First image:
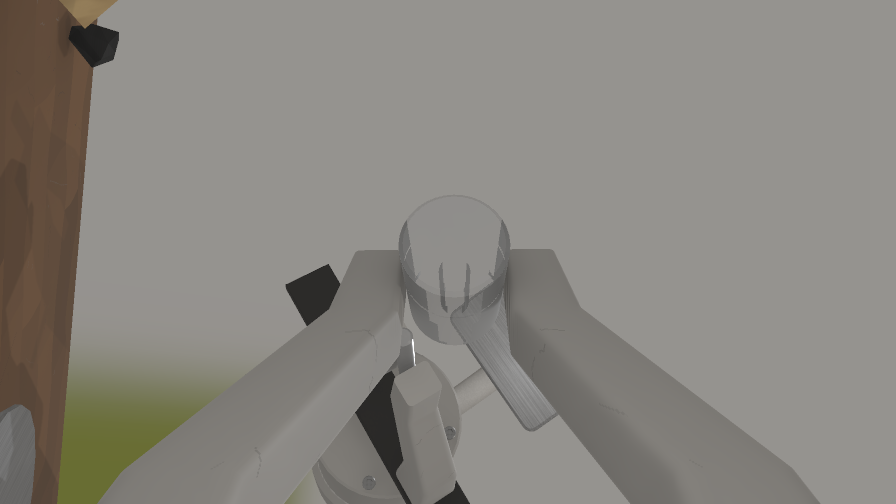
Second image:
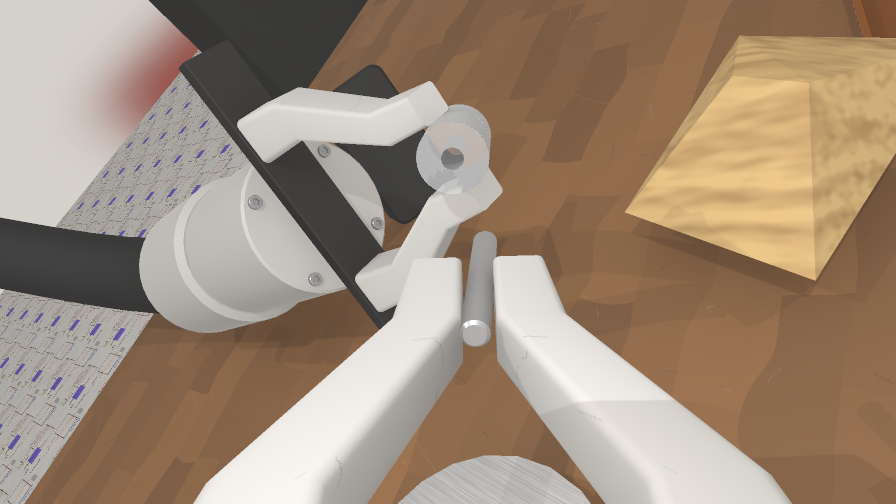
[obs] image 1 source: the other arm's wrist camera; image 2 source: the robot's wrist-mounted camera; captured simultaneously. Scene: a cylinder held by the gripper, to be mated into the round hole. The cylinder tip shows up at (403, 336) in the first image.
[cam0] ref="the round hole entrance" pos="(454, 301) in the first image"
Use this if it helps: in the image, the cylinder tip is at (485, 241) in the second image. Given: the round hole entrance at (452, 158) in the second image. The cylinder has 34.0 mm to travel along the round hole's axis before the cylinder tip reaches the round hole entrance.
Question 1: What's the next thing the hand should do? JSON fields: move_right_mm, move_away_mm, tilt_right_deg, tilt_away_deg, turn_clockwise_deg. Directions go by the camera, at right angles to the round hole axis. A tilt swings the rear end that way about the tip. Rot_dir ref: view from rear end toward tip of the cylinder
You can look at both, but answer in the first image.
{"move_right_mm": 12.8, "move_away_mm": -4.1, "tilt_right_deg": 2, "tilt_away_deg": 2, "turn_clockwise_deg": 0}
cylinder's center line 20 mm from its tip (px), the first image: (405, 358)
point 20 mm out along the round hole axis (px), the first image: (454, 328)
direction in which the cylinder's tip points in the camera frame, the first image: [0.02, -0.43, -0.90]
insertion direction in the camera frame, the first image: [-0.01, -0.39, -0.92]
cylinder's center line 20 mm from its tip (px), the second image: (480, 283)
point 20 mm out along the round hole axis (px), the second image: (446, 178)
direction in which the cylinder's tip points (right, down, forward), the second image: [0.09, -0.40, 0.91]
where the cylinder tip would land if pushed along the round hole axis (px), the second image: (488, 196)
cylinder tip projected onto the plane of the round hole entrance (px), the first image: (391, 291)
